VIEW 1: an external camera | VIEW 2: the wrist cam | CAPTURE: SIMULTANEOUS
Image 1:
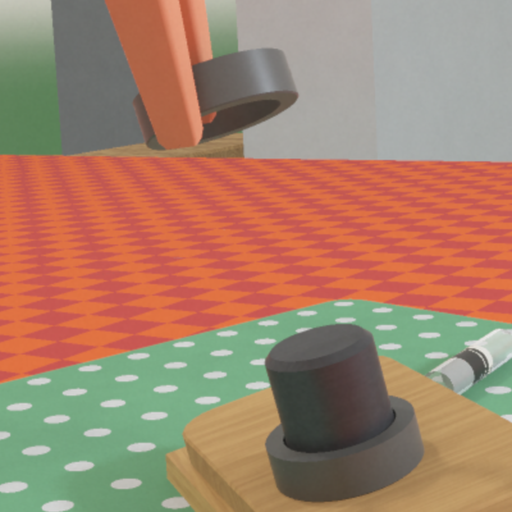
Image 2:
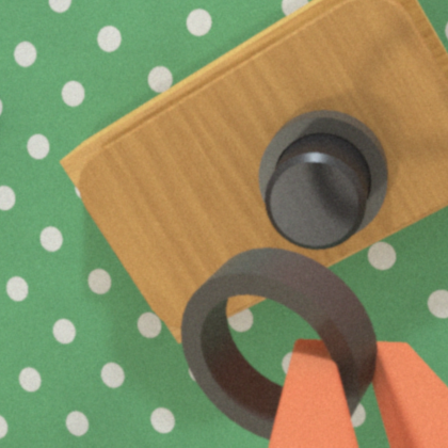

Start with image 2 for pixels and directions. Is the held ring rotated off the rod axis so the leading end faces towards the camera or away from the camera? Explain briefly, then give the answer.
Leading end at [289, 331]
10 mm back along its center line: [262, 365]
If it were straight, that would be at [280, 360]
The difference has a component of 12.2 px away from the camera
At about 5.72 px/mm, that's 12.2 / 5.72 = 2.1 mm
Its back end leans asin(2.1 / 10) = 12° that way, so its leading end points towards the camera
Answer: towards
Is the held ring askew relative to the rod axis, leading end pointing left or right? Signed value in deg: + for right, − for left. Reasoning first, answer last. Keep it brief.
Leading end at [289, 331]
10 mm back along its center line: [262, 365]
If it were straight, that would be at [280, 360]
The difference has a component of 15.8 px left
At about 6.44 px/mm, that's 15.8 / 6.44 = 2.5 mm
Its back end leans asin(2.5 / 10) = 14° that way, so its leading end points right
Answer: 14
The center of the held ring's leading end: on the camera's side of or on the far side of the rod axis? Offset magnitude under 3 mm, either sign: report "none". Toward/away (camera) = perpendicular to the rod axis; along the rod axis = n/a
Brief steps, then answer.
Image 2: leading end at [289, 331], rod at [314, 204]
Image 1: leading end at [223, 122], rod at [316, 342]
Let g be the gap along the axis, d the offset away from image 2's camera, and s the offset to the right in image 2
s ≈ 2.6 mm
In image 2 it looks 21.3 mm out along the axis: 0.33 g + 0.94 d - 0.02 s = 21.3
In image 1 it looks 45.9 mm out along the axis: 0.95 g + 0.15 d - 0.26 s = 45.9
Solving: g = 48.1 mm, d = 5.8 mm
Answer: far side
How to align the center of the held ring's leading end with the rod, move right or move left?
left
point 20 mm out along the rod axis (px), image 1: [291, 248]
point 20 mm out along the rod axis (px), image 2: [303, 235]
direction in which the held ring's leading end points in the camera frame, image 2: [0.45, -0.35, 0.82]
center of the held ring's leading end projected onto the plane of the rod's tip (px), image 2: [317, 232]
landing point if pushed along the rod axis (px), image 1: [285, 349]
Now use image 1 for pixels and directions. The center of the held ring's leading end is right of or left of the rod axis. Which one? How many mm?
left, 6.5 mm
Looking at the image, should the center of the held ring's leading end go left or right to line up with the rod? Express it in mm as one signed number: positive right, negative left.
6.5
